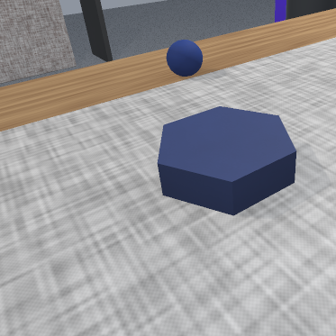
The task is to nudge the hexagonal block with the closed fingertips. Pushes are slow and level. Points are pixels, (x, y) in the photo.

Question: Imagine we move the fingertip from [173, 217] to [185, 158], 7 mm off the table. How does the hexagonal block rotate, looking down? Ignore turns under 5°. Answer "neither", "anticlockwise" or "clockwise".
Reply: clockwise
